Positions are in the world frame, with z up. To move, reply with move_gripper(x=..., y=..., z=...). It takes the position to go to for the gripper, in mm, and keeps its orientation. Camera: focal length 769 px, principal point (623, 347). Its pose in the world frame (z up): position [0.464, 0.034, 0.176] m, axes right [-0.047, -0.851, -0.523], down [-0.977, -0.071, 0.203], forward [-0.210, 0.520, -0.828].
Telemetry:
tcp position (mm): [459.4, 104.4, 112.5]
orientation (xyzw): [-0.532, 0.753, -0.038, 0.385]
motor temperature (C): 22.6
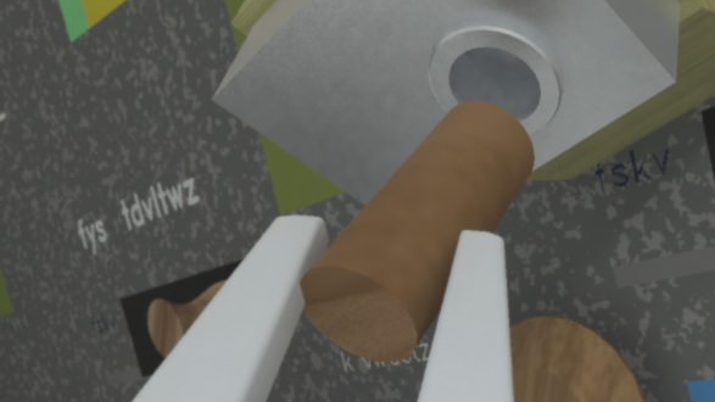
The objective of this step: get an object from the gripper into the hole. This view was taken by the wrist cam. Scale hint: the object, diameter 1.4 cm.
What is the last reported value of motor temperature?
22.6 C

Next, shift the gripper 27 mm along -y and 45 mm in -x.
move_gripper(x=414.4, y=77.4, z=112.5)
